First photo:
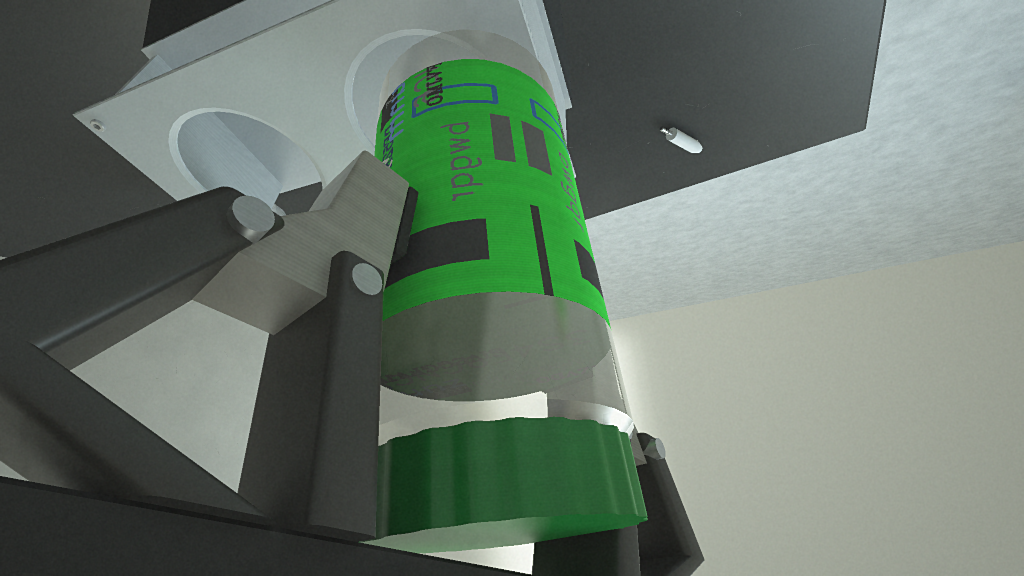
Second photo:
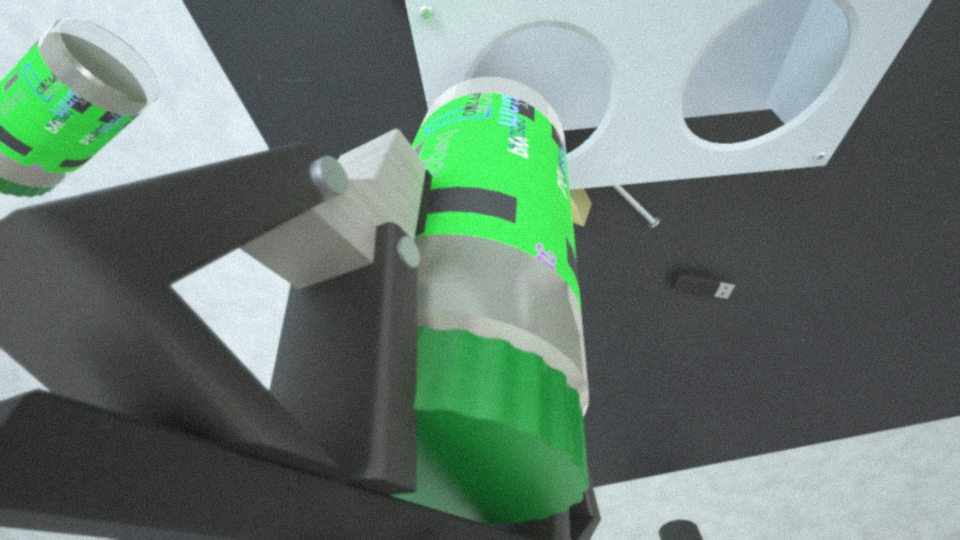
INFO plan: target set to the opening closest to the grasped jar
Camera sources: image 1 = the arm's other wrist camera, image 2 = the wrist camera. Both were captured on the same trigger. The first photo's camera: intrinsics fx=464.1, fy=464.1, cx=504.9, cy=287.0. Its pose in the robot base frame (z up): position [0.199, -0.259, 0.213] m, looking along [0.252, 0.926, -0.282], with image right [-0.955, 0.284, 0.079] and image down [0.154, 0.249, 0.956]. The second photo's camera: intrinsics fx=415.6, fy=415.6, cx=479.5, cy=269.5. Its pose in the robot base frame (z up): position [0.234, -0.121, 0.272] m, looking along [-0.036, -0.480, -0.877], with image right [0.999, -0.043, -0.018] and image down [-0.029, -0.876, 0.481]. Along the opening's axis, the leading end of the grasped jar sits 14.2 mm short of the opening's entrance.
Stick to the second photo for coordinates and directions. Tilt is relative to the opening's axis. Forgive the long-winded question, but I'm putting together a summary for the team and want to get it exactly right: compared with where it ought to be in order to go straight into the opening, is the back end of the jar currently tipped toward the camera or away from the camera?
Toward
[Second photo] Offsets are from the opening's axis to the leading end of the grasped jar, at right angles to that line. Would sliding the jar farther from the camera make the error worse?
Yes
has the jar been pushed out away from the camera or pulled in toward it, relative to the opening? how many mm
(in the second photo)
pushed out away from the camera, 4.2 mm
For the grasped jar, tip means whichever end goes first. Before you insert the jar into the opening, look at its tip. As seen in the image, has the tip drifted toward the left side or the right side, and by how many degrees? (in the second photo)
The right side, 5.8 degrees
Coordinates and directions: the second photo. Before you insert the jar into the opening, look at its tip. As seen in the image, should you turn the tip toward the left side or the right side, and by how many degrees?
The left side, 5.8 degrees
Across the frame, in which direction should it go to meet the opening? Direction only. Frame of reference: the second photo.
right
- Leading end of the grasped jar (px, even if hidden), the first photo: (468, 112)
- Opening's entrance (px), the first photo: (430, 117)
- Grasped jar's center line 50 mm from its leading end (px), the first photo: (479, 253)
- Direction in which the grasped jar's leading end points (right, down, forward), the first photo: [-0.09, -0.84, 0.54]
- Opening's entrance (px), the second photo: (538, 106)
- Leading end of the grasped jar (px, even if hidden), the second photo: (491, 148)
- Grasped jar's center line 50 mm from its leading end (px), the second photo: (476, 244)
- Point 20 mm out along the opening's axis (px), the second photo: (545, 138)
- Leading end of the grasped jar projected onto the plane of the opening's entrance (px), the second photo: (490, 126)
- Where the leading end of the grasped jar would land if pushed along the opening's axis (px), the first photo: (473, 85)
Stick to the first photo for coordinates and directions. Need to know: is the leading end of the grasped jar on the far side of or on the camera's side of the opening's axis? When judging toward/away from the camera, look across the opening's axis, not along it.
Camera's side
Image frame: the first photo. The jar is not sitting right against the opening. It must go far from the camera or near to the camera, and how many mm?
Far from the camera, by 14.9 mm.
